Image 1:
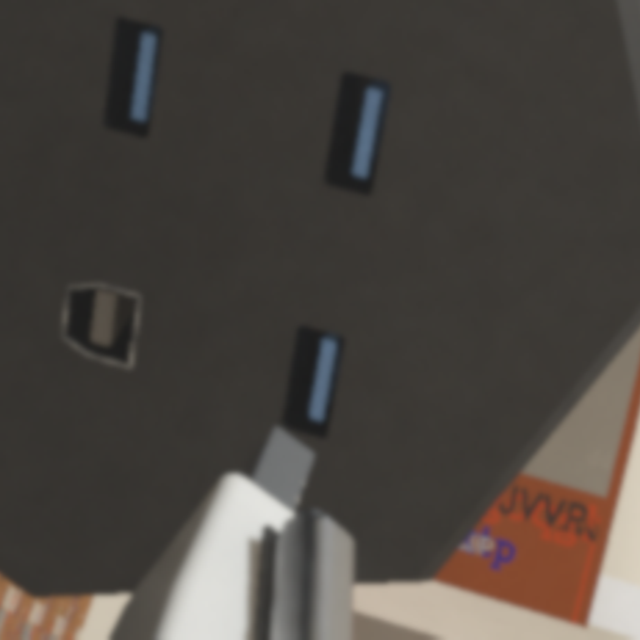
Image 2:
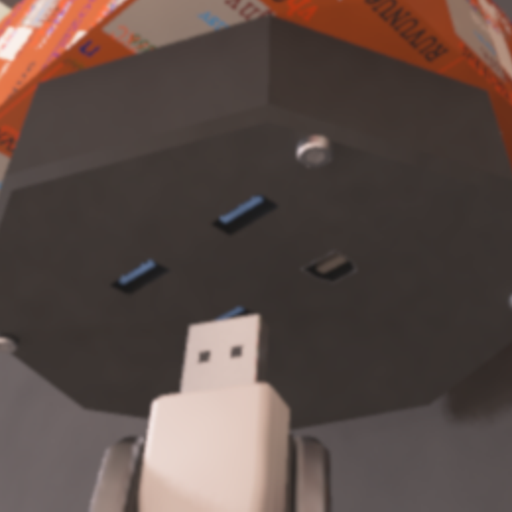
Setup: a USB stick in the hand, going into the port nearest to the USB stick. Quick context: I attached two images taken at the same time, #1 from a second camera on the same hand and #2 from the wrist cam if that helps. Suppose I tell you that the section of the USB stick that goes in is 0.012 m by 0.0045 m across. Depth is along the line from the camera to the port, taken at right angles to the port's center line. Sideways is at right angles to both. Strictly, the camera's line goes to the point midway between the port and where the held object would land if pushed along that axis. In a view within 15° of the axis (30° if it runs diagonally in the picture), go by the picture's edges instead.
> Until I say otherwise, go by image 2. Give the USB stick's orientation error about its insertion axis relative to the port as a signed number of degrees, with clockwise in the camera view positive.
24°
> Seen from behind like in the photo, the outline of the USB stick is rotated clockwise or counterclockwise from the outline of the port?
clockwise
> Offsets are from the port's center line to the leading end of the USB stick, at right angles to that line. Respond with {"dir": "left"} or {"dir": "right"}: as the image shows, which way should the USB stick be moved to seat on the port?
{"dir": "right"}
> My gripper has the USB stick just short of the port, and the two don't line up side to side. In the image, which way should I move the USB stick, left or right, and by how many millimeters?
Right, 1.7 mm
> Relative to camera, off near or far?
Far
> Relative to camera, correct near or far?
Near
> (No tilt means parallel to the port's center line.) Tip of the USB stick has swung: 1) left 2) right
2
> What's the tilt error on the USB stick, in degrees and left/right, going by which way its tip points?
2° right
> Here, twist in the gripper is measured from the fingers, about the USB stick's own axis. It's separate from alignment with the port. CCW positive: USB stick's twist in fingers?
+18°
